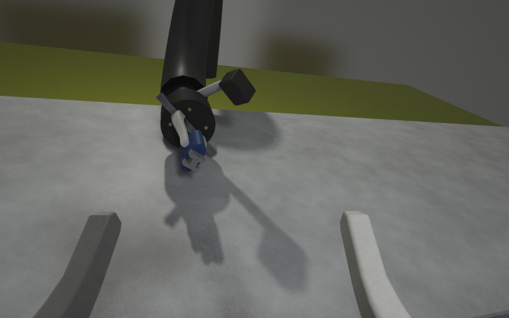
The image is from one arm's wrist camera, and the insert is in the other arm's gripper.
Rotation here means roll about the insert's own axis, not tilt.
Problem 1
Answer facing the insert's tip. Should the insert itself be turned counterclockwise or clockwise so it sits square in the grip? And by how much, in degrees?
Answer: Clockwise, 16 degrees
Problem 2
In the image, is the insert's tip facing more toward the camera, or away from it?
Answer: Toward
